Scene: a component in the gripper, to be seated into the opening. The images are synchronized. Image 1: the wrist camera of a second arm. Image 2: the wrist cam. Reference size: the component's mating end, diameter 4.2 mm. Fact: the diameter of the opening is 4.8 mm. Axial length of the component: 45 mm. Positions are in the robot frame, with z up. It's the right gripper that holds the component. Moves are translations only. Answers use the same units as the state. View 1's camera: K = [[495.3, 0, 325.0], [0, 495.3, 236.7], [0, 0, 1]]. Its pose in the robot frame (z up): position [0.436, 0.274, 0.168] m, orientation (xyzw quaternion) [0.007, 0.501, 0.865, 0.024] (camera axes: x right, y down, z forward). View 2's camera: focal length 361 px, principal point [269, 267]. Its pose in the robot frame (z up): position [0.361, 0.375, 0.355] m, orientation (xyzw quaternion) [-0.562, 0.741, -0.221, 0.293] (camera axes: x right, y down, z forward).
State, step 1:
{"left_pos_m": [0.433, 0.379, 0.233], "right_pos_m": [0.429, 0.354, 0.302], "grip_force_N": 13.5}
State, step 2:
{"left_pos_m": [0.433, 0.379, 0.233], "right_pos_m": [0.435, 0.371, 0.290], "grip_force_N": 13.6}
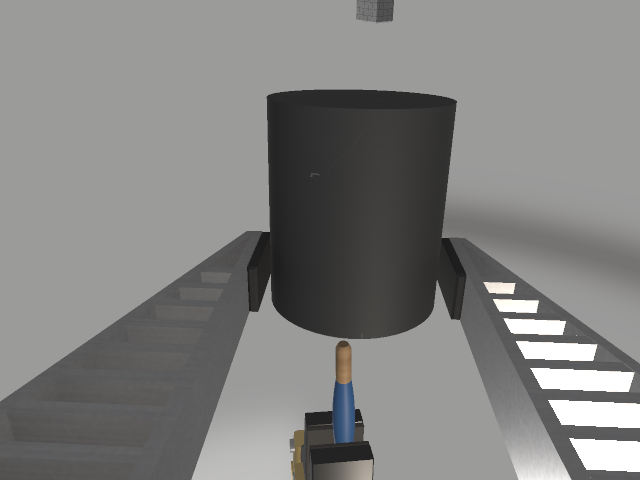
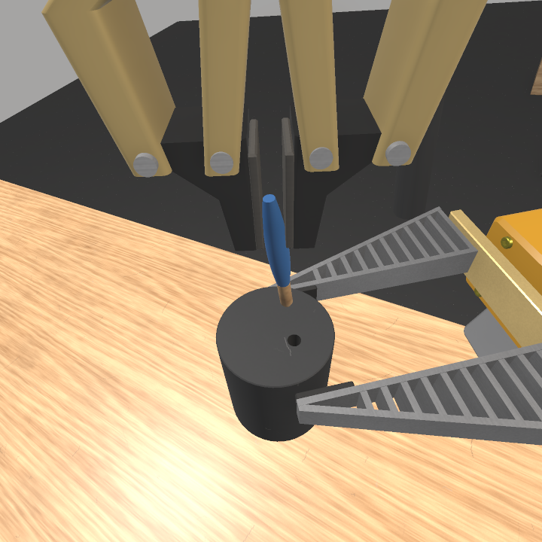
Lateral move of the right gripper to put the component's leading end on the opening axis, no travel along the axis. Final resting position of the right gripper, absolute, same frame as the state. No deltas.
[0.428, 0.370, 0.290]

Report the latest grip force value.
13.6 N
